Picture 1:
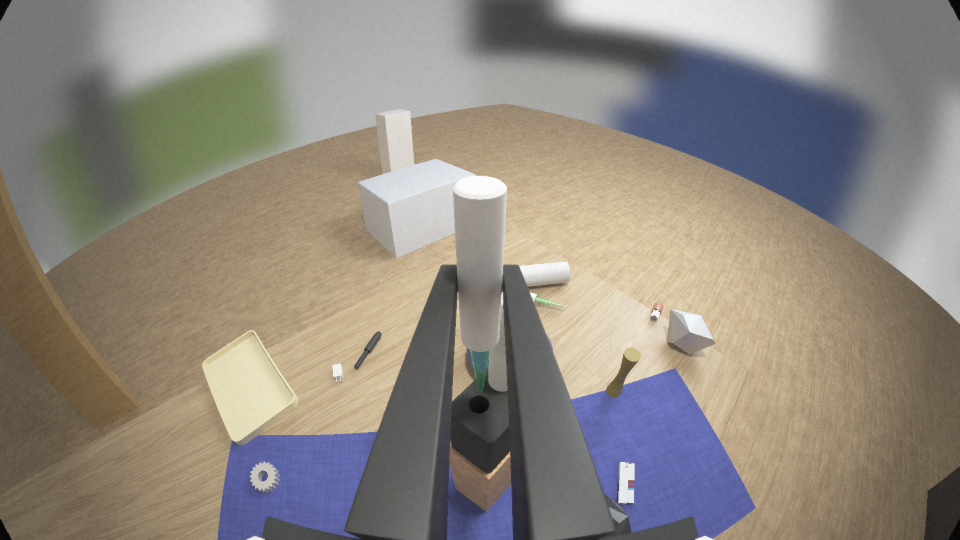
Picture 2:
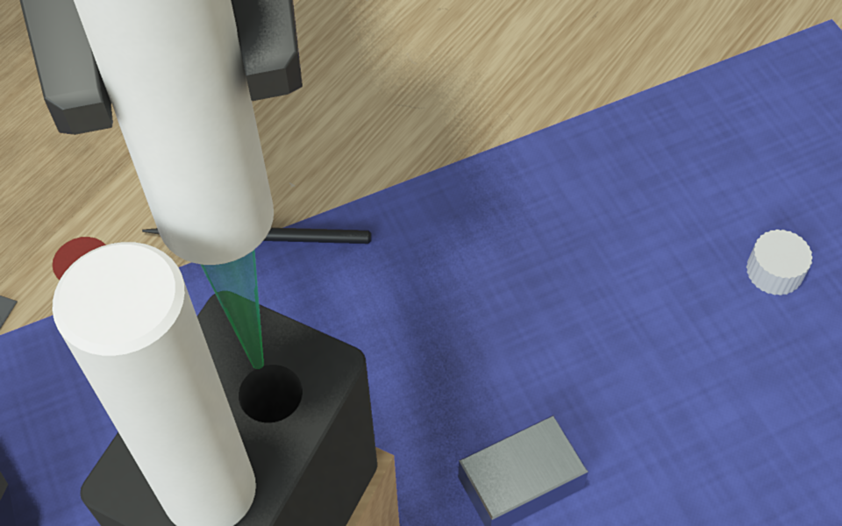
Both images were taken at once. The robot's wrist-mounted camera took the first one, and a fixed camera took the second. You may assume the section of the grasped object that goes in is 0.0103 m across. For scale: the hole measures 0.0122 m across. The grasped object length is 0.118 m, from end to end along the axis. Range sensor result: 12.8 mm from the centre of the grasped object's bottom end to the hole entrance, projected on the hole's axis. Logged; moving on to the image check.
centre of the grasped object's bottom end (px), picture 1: (480, 392)
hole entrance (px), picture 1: (478, 404)
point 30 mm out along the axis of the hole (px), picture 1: (478, 375)
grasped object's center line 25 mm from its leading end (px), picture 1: (480, 366)
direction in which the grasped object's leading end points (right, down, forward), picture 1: [0.00, 0.79, 0.61]
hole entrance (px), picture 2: (270, 393)
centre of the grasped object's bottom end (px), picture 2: (258, 364)
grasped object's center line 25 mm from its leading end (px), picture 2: (237, 293)
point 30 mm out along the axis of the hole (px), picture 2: (248, 316)
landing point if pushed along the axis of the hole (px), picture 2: (266, 394)
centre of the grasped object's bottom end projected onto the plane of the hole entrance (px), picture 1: (480, 404)

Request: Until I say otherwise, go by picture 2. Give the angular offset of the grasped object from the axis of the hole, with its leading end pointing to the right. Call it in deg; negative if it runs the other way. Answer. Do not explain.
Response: -0.1

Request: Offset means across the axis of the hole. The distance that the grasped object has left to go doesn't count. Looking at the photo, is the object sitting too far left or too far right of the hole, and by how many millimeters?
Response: Too far left, 0.7 mm

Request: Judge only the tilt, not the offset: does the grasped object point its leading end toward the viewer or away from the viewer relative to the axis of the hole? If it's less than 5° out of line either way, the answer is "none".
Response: none

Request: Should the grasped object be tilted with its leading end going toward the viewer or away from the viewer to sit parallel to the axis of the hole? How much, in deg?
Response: 0.5° away
